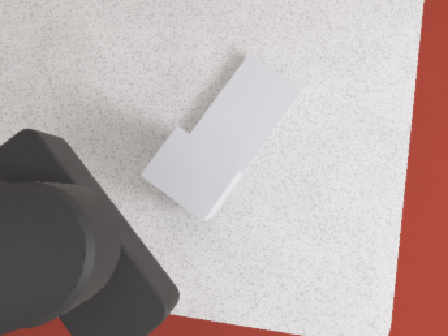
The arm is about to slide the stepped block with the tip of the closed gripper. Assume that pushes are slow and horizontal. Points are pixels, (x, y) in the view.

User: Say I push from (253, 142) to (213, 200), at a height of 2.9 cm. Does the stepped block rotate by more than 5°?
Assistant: Yes.

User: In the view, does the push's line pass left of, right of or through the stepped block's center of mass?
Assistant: Right of it

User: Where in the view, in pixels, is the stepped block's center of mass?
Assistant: (208, 159)

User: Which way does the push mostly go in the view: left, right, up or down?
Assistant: down
